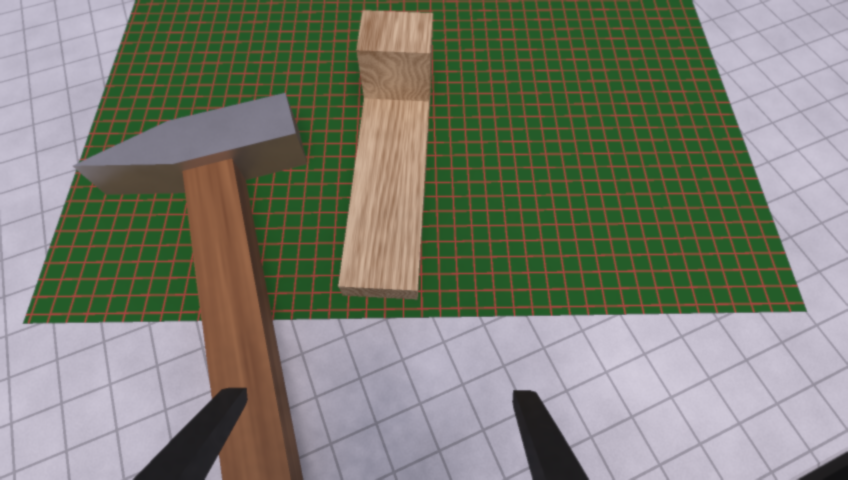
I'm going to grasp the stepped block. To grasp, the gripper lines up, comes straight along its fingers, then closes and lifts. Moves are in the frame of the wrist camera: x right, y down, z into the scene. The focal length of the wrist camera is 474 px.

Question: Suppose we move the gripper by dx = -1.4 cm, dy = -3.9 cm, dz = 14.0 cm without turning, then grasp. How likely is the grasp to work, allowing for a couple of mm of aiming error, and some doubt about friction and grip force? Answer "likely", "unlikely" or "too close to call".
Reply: too close to call

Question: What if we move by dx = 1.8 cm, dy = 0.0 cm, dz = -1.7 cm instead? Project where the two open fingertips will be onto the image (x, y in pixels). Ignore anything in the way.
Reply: (305, 420) and (617, 423)

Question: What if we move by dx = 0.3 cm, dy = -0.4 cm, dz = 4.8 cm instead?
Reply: (308, 334) and (493, 335)

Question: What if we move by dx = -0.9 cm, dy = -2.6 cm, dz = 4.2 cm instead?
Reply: (266, 270) and (458, 272)
